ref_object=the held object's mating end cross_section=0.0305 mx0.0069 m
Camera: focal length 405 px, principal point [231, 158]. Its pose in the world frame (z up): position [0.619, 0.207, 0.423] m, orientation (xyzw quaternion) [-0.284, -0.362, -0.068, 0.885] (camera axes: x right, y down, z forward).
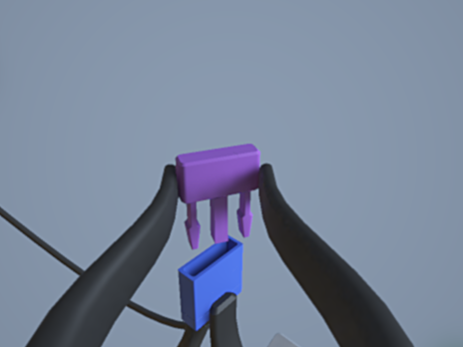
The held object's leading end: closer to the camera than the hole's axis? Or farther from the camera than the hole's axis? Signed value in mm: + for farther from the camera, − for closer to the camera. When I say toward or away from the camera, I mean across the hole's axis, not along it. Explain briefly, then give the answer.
Leading end at [219, 238], hole at [211, 256]
Gap along the axis ≈ 14.7 mm
Pushed straight in, it lands at [219, 263]
Its miss has a component of 7.1 px closer to the camera
Scale that way ≈ 1.44 px/mm
Offset = 7.1 / 1.44 = 4.9 mm
Answer: -4.9
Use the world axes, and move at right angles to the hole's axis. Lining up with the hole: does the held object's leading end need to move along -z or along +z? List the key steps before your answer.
Move right ≈ -3.5 mm, along [0.70, 0.10, 0.71]
Move farther from the camera ≈ 5.0 mm, along [-0.72, 0.10, 0.69]
z: -3.5 × 0.71 + 5.0 × 0.69 = 1.0 mm
Answer: +z
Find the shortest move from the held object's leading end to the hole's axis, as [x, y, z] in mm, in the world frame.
[-6.0, 0.1, 0.9]
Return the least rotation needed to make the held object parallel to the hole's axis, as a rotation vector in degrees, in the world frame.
[0, 0, 0]
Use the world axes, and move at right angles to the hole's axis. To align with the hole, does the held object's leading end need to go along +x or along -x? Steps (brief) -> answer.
Move right ≈ -3.5 mm, along [0.70, 0.10, 0.71]
Move farther from the camera ≈ 5.0 mm, along [-0.72, 0.10, 0.69]
x: -3.5 × 0.7 + 5.0 × -0.72 = -6.0 mm
Answer: -x
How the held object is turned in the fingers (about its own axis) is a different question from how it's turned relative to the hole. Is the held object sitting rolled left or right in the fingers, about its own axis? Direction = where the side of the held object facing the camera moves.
right
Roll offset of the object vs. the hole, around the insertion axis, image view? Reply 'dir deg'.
cw 28
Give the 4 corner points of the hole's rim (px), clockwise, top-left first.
[181, 269], [227, 237], [239, 243], [193, 277]
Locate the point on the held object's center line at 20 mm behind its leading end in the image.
[218, 201]
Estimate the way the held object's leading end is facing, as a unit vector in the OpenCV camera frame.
[-0.01, 0.88, 0.47]
